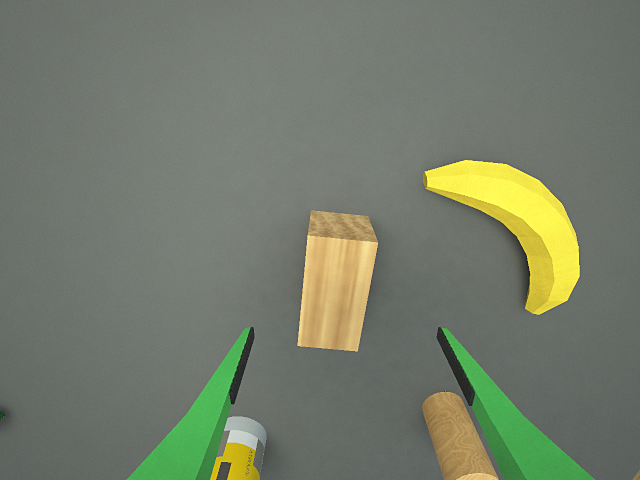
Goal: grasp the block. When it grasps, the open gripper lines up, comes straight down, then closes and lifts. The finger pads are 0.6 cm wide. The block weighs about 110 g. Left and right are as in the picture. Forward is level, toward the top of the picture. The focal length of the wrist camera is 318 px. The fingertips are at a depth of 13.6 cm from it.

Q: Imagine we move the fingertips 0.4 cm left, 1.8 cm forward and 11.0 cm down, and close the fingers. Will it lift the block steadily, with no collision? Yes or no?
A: No
